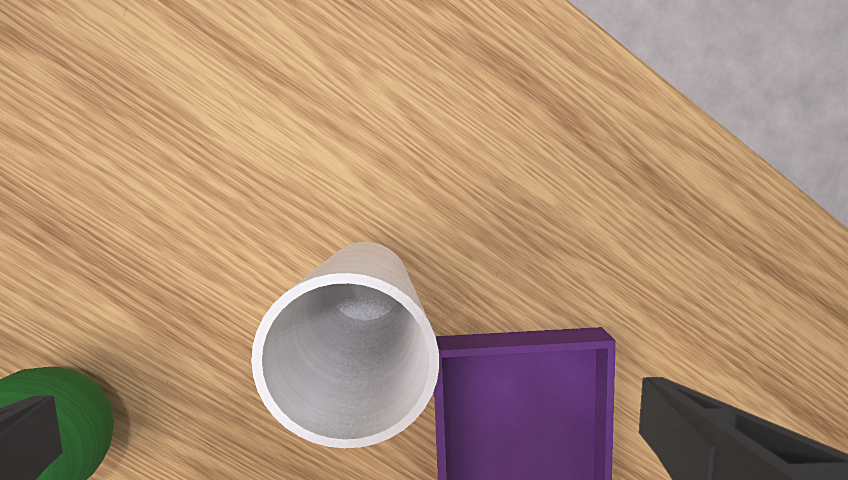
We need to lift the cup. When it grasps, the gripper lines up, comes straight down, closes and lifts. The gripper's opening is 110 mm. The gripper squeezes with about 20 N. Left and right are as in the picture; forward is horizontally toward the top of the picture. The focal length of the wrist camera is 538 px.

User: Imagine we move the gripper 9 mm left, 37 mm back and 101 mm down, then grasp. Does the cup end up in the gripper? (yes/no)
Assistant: yes

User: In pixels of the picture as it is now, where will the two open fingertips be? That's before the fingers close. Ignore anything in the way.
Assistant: (211, 374) and (496, 365)

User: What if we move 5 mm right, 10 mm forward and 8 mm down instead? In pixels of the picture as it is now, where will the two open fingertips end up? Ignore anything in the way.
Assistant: (103, 356) and (649, 341)

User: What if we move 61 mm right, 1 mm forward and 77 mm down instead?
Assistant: (392, 295) and (718, 287)

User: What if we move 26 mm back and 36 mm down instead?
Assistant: (158, 440) and (574, 426)

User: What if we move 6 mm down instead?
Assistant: (78, 408) and (627, 390)

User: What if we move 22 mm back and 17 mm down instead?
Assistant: (118, 474) and (601, 457)

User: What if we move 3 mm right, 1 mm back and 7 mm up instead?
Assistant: (54, 450) and (672, 429)
